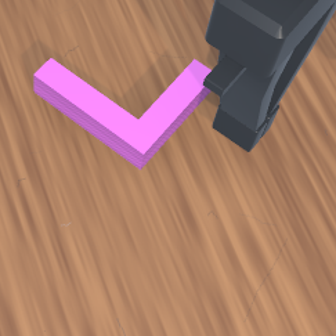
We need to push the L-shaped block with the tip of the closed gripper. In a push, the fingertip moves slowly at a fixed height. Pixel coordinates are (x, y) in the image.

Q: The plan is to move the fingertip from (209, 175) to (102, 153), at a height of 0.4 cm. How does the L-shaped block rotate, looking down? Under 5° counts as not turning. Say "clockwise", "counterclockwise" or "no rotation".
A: clockwise
